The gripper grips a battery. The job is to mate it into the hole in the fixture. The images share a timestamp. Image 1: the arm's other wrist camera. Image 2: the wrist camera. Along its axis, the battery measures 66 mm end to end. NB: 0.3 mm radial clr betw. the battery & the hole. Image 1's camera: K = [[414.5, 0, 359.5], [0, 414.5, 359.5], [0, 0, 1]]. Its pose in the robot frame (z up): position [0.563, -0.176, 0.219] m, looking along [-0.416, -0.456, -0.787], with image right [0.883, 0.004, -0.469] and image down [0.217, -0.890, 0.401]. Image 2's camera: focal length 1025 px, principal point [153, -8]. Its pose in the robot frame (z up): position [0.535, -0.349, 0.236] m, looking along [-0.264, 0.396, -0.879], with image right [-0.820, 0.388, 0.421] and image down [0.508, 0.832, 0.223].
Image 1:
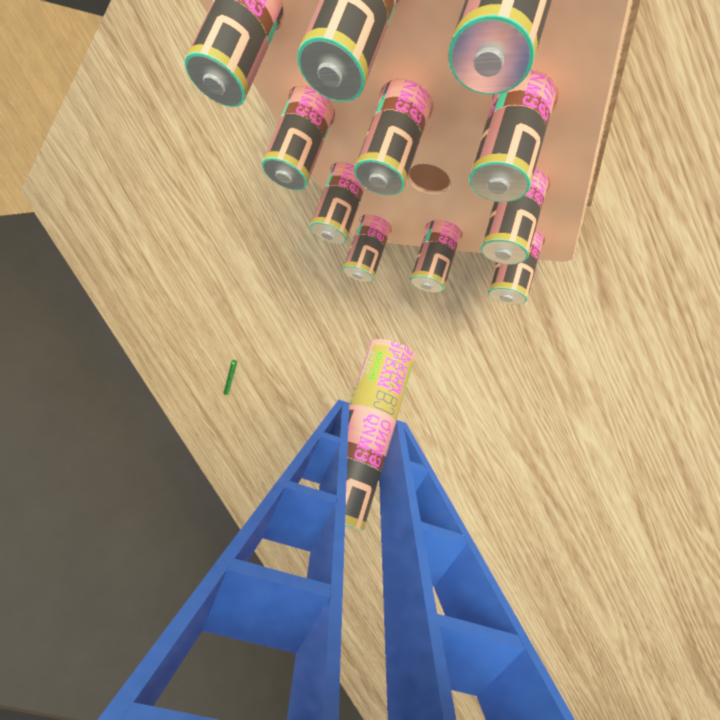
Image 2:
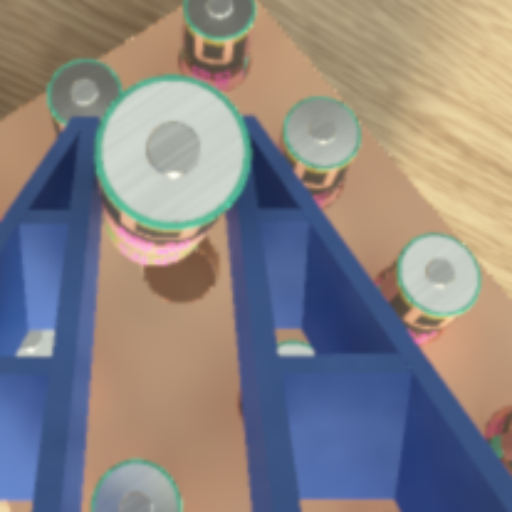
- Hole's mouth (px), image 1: [428, 179]
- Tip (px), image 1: [392, 350]
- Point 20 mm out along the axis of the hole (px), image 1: [415, 219]
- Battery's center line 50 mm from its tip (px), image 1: [351, 477]
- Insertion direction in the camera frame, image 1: [0.31, -0.93, 0.18]
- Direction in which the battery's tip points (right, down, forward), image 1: [0.31, -0.88, 0.35]
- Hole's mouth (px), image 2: [180, 263]
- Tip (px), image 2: [155, 211]
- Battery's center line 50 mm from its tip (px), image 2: [167, 169]
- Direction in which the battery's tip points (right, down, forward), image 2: [-0.03, 0.31, 0.95]
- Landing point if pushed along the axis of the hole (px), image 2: [158, 306]
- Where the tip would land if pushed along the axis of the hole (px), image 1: [449, 172]
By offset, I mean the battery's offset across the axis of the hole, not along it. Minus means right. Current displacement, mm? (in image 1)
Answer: -7.7 mm
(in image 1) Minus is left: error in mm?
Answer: 7.7 mm
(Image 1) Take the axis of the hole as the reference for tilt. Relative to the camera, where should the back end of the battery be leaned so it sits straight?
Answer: Away from the camera
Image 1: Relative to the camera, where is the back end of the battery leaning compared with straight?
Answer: Toward the camera
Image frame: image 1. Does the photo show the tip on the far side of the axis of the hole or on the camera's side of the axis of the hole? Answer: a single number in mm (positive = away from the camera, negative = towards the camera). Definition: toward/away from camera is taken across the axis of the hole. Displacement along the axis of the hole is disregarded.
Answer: -9.0
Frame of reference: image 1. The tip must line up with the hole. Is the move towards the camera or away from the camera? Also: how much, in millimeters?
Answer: Away, 9.0 mm
